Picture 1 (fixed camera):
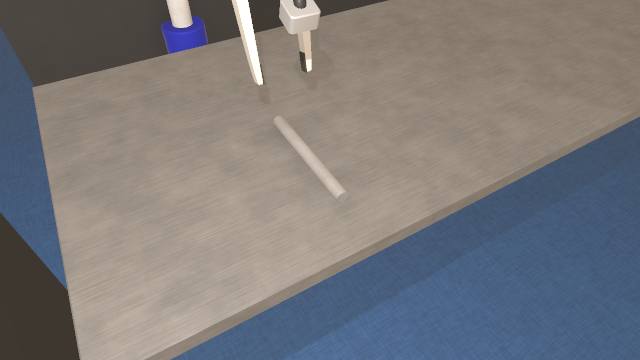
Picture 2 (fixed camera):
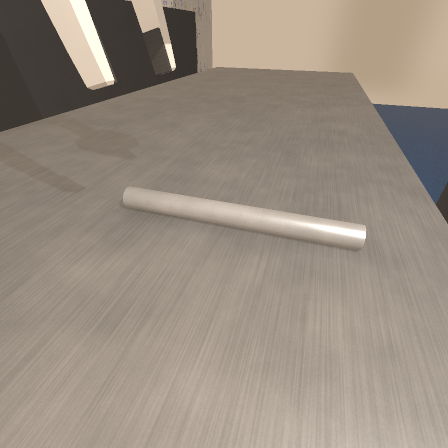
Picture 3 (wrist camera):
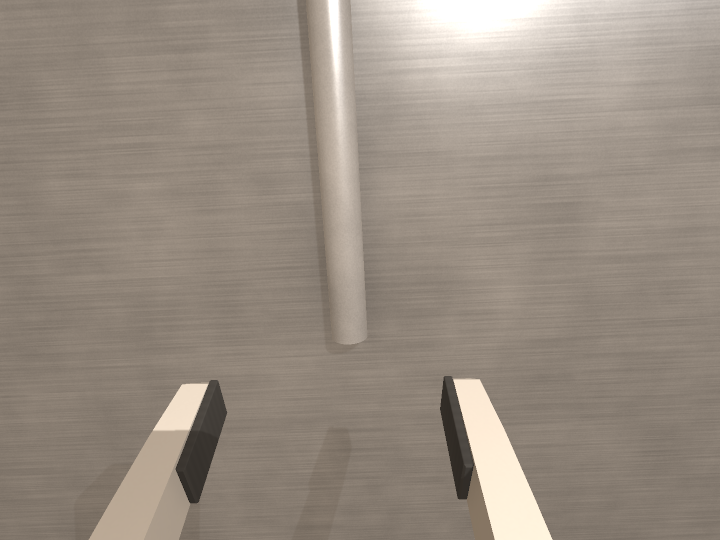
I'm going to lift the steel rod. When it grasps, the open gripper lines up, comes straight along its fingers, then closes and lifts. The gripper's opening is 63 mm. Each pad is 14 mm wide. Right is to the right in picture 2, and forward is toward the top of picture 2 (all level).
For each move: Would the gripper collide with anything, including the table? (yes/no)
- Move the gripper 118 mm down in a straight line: yes
